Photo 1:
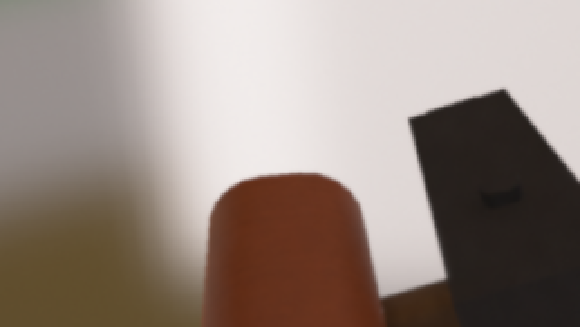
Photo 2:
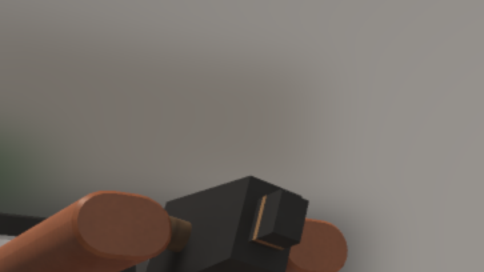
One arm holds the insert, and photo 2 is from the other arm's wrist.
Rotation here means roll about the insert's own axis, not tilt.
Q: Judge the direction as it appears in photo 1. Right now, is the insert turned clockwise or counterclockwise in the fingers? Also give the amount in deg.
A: Counterclockwise, 13 degrees

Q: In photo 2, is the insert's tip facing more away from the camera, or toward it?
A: Toward

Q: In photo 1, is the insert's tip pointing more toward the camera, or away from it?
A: Away

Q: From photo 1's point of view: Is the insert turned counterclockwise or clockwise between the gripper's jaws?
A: Counterclockwise

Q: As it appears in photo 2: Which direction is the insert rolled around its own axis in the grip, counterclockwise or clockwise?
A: Clockwise
